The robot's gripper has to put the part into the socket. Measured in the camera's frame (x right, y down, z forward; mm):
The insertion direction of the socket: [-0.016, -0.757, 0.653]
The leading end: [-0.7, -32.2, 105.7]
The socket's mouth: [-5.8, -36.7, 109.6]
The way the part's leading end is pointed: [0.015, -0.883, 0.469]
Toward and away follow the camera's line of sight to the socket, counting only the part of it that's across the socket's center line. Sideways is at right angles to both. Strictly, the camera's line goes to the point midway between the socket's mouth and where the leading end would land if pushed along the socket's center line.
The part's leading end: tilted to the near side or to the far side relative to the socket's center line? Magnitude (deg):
13° to the near side
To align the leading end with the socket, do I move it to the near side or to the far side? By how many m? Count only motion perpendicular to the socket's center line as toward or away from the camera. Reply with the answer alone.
0.0002 m to the far side
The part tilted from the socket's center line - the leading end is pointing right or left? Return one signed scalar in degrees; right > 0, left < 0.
1
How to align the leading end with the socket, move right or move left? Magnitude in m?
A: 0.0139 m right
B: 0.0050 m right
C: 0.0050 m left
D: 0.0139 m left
C
